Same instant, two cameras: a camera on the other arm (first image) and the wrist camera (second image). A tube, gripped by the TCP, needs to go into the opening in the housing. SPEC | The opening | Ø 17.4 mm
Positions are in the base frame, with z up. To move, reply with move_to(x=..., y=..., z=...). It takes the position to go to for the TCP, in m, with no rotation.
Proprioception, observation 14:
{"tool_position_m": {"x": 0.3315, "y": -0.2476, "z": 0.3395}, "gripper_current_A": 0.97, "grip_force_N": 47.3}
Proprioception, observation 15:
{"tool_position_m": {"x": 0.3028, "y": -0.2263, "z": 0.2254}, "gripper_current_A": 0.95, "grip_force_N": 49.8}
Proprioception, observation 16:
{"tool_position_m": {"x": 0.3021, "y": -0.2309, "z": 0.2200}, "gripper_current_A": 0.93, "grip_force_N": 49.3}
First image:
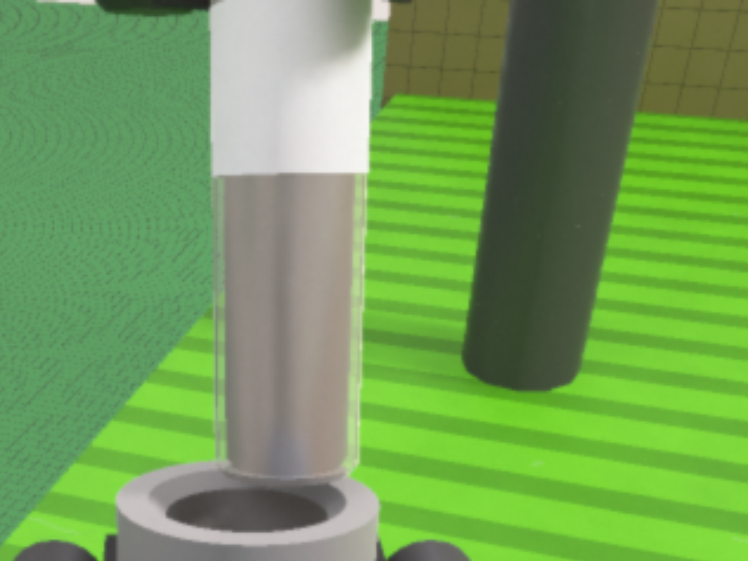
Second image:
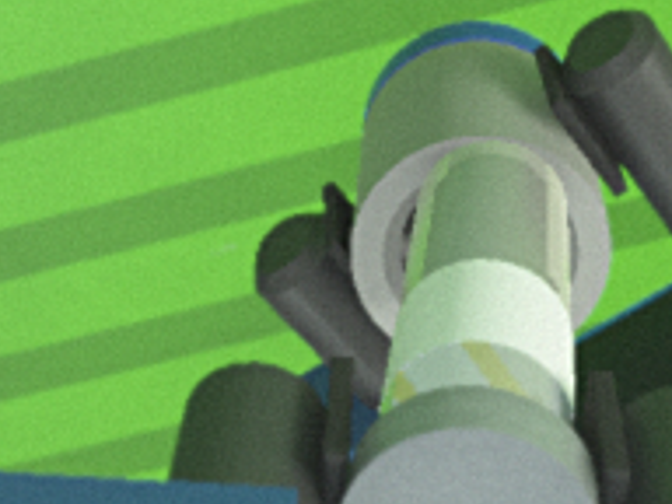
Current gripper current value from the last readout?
0.93 A
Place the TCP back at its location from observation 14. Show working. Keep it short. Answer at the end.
Now at {"x": 0.3021, "y": -0.2309, "z": 0.2200}
Move by {"x": 0.0294, "y": -0.0167, "z": 0.1195}
x: 0.3021 + 0.0294 = 0.3315
y: -0.2309 - 0.0167 = -0.2476
z: 0.2200 + 0.1195 = 0.3395
=> move_to(x=0.3315, y=-0.2476, z=0.3395)
